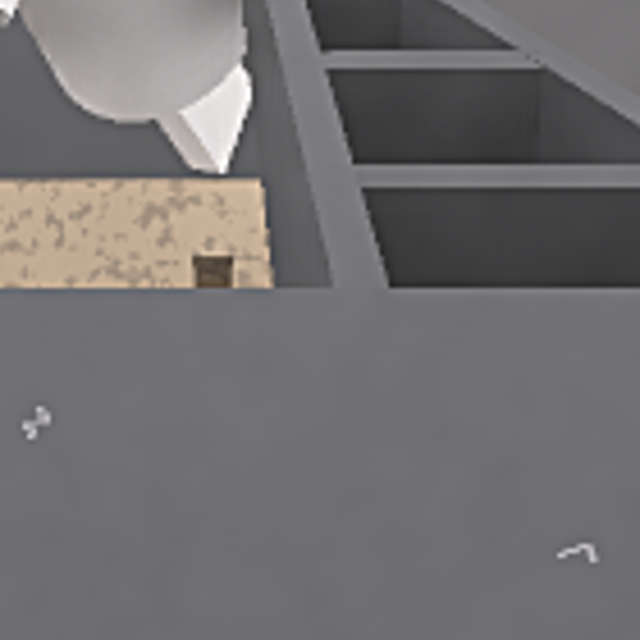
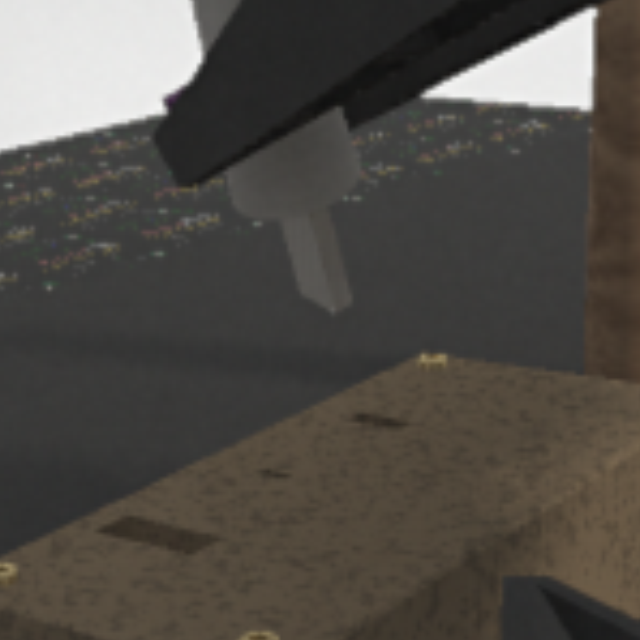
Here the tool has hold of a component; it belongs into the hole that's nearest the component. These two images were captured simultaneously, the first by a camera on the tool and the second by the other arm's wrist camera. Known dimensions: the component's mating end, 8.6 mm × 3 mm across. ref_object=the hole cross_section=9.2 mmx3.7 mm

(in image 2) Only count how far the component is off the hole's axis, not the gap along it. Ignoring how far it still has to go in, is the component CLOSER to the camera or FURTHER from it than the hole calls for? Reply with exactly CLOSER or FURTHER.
FURTHER

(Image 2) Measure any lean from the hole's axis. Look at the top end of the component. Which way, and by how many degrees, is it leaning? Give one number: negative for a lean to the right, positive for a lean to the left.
+10°

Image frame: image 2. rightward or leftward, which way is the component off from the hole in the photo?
leftward

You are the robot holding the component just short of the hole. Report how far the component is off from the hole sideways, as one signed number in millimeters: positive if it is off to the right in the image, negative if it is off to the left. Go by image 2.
-6.5 mm

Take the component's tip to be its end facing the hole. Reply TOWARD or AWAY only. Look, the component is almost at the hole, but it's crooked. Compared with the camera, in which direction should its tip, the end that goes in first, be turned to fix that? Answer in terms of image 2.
TOWARD

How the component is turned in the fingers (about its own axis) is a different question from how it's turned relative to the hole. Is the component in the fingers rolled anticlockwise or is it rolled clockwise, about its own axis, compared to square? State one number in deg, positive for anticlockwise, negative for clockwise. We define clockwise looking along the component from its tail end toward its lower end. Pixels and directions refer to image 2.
-21

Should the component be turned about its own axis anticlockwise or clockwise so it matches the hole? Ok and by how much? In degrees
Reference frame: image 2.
21° anticlockwise

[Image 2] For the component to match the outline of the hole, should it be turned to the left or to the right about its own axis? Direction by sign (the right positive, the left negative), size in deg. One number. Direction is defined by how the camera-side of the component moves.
21

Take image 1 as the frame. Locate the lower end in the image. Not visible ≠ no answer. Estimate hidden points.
(223, 128)

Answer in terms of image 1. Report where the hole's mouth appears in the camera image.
(214, 302)

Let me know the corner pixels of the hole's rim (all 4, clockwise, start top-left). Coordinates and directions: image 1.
(192, 256), (232, 256), (236, 349), (195, 349)

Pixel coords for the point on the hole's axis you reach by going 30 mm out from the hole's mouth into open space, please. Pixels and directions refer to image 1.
(228, 131)

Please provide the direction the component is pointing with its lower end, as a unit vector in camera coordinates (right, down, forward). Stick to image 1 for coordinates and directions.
[0.36, 0.53, 0.77]

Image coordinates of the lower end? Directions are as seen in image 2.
(326, 299)

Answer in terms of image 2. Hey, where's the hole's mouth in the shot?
(378, 421)

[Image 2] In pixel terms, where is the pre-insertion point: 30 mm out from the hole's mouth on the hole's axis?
(370, 208)

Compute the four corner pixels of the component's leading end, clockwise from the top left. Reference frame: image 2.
(302, 294), (318, 284), (352, 303), (335, 313)

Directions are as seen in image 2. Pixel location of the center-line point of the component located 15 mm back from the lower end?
(301, 206)

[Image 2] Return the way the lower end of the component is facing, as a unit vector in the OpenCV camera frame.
[0.27, 0.72, 0.64]

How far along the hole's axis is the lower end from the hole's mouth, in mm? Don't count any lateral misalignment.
16.6 mm

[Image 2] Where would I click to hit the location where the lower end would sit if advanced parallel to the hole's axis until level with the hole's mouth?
(332, 412)

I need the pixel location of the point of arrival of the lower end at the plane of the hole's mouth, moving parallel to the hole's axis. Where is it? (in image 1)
(216, 221)
